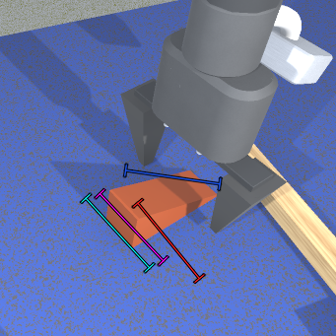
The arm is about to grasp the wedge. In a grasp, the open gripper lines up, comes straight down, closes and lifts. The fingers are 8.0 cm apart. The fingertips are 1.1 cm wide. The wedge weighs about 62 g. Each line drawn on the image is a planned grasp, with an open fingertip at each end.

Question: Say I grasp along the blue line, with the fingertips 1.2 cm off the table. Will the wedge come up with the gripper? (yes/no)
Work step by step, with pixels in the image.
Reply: Open fingertips: (125, 170) and (219, 183)
Way in: clear.
The fingers overlap it by 0.5 cm from their tips.
They meet a corner or a slope.
That's too steep for friction to hold.
Answer: no
